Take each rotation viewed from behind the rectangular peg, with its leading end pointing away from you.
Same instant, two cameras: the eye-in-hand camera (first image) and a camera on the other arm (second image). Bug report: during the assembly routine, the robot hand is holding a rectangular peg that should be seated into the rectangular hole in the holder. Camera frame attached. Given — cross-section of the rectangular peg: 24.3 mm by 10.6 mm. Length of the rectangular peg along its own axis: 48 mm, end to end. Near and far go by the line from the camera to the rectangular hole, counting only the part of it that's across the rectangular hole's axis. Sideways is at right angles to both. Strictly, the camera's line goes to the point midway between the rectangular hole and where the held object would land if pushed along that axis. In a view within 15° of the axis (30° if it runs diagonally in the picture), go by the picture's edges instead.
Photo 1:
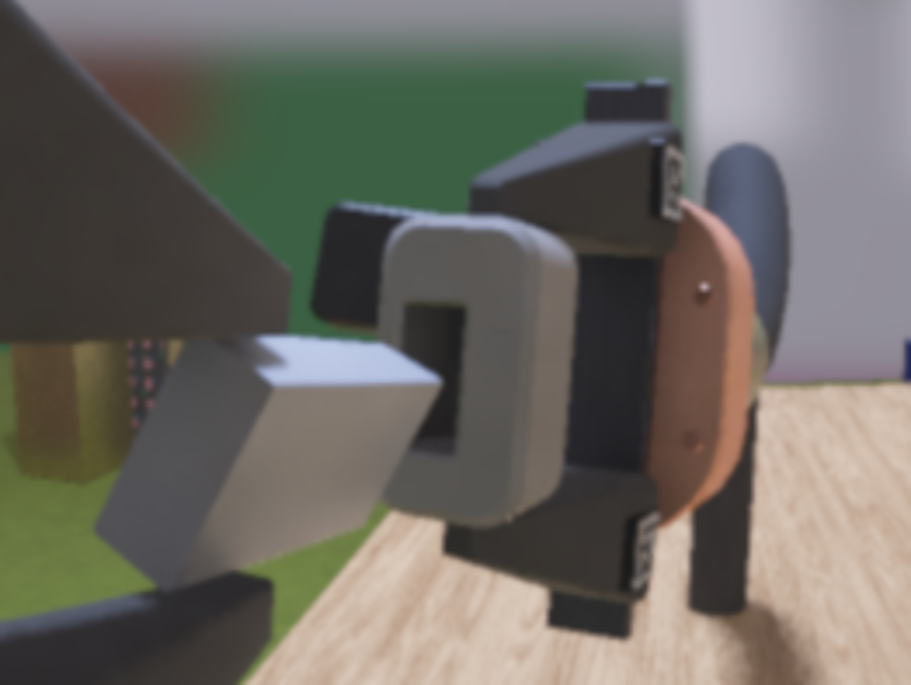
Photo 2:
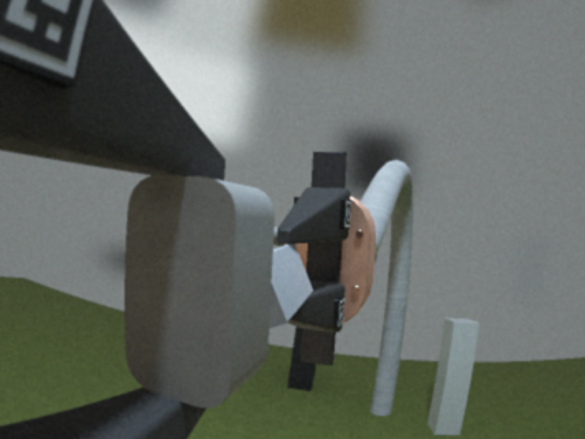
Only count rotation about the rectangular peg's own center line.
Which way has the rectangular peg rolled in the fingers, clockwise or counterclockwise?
Clockwise
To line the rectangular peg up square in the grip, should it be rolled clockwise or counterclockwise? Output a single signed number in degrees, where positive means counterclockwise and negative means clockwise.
25
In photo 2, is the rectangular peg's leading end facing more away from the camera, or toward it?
Toward
